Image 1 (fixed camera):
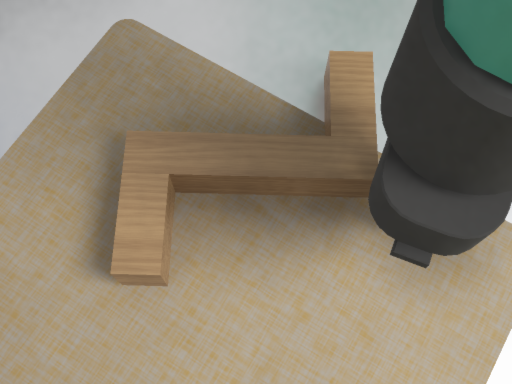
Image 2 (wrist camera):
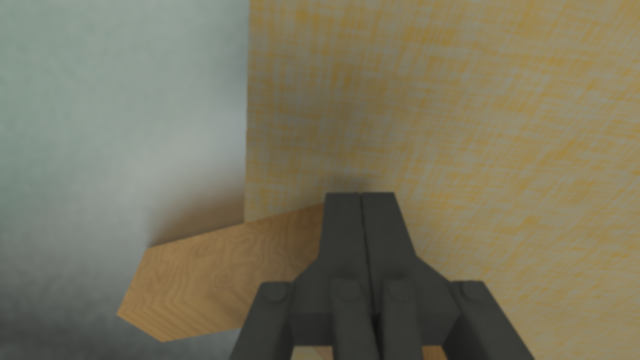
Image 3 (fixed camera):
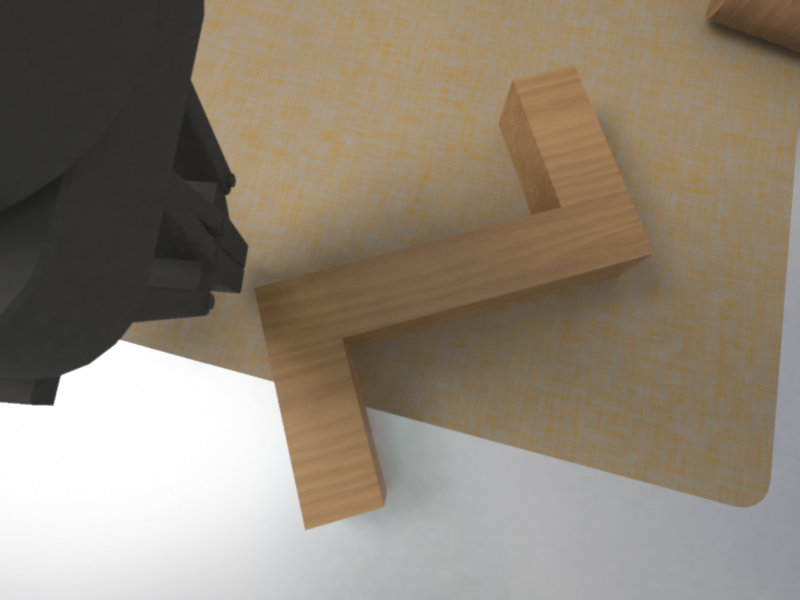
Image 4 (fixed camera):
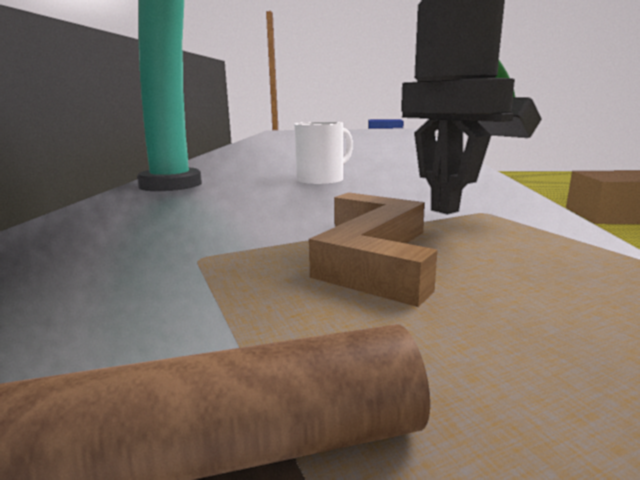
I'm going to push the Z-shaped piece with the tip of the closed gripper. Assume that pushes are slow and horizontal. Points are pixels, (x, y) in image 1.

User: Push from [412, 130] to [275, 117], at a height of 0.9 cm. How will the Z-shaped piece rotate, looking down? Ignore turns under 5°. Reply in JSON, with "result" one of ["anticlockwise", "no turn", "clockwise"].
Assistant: {"result": "anticlockwise"}
